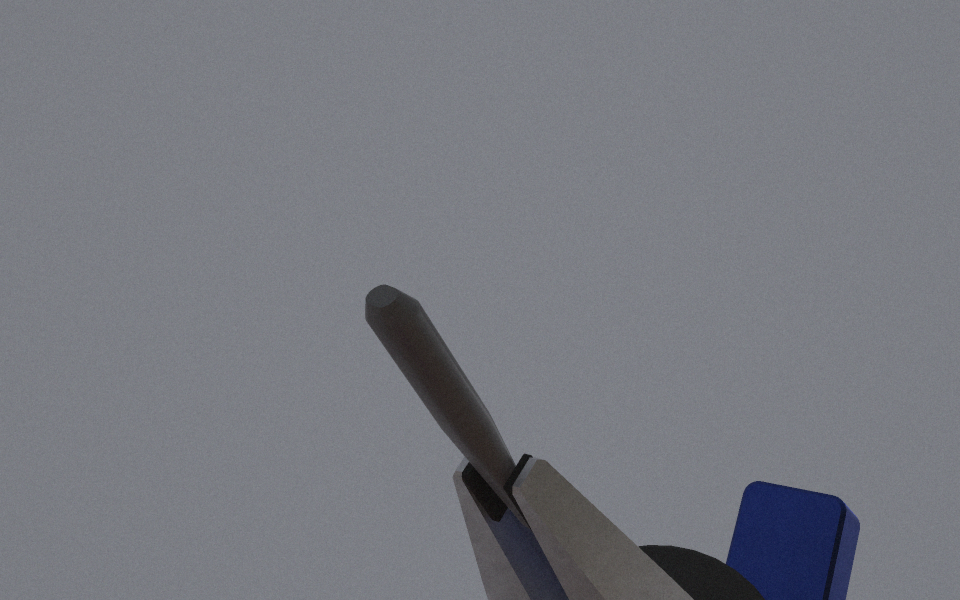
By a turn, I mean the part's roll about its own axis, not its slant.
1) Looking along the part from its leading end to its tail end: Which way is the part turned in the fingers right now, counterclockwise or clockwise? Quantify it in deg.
clockwise, 12°
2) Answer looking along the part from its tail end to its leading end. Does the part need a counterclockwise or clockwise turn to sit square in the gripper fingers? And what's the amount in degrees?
clockwise, 12°
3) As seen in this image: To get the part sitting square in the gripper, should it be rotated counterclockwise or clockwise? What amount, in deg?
counterclockwise, 12°
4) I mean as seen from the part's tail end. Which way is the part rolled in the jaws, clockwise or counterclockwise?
counterclockwise
